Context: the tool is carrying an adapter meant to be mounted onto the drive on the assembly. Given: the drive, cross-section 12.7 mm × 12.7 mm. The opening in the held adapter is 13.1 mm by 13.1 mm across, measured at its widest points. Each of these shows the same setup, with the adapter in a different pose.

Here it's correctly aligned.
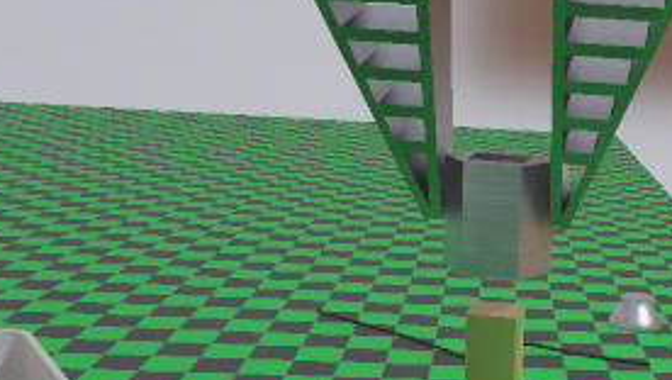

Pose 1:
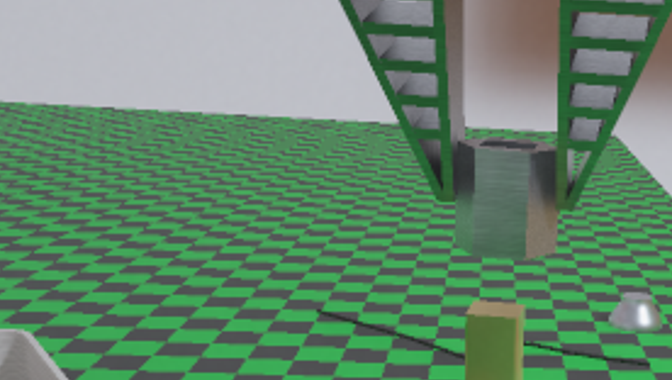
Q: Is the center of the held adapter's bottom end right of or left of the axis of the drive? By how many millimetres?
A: right, 1.9 mm
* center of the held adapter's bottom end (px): (505, 249)
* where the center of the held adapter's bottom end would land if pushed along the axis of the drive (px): (504, 291)

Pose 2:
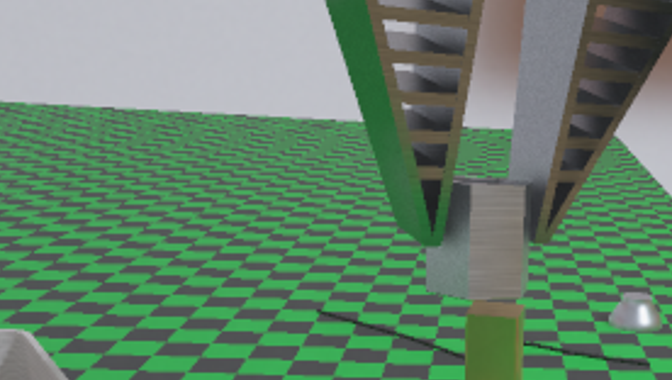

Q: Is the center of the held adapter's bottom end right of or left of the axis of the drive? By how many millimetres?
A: left, 4.5 mm
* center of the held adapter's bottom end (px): (477, 291)
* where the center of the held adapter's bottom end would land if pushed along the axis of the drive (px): (477, 309)

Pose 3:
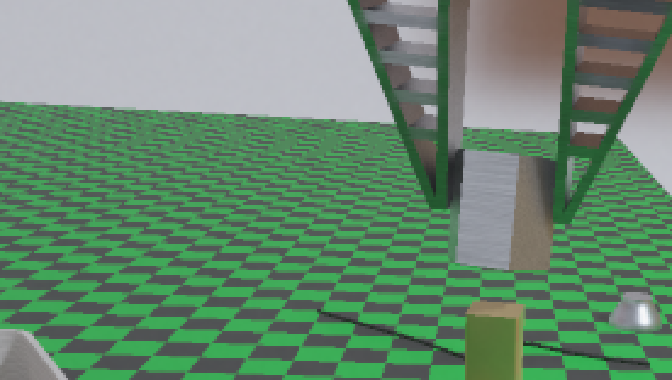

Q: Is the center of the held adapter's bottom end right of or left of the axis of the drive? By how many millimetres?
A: right, 0.1 mm
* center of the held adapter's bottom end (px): (497, 265)
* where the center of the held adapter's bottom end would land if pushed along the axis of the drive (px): (496, 307)

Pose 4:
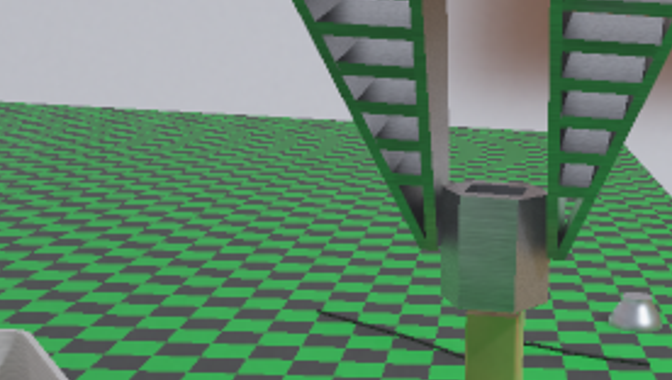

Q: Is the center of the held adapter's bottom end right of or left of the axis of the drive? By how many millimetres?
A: left, 0.6 mm
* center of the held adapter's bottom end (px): (493, 299)
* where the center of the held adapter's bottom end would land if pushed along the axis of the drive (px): (493, 312)
